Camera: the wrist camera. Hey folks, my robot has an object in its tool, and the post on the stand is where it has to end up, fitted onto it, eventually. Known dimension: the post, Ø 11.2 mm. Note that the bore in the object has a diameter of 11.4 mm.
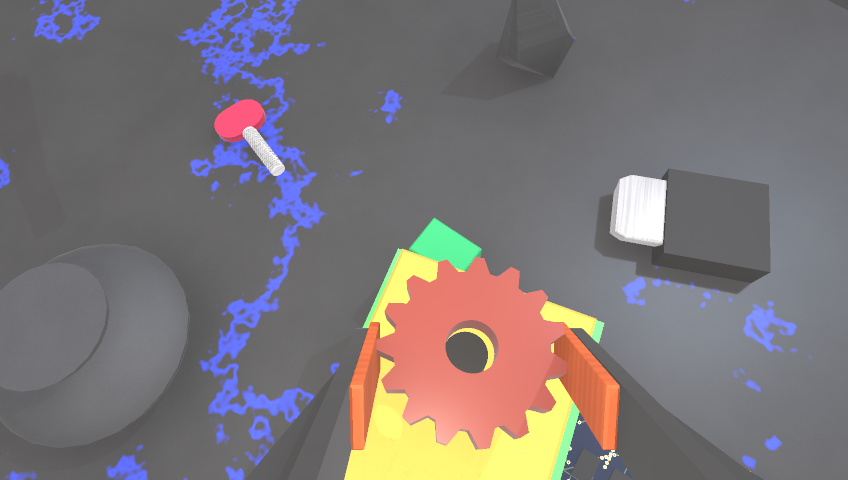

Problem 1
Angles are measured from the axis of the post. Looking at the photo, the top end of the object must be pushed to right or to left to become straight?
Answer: left
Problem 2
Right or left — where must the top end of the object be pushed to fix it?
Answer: It must be pushed to the left.
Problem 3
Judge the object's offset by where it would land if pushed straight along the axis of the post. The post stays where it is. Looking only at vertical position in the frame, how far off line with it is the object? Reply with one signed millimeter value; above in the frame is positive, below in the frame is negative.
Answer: -1.4 mm
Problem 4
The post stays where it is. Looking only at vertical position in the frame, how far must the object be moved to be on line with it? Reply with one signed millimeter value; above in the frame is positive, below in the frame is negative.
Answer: +1.4 mm
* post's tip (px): (465, 354)
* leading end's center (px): (469, 352)
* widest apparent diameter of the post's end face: 46 px
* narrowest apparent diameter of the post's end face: 45 px
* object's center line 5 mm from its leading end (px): (471, 348)
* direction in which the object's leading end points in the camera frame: [0.00, 0.39, 0.92]
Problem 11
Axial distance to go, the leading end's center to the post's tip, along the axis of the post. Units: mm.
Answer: Hard to tell when looking along the axis: about 1 to 15 mm. A side view would help.
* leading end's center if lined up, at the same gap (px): (466, 346)
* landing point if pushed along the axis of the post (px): (467, 360)
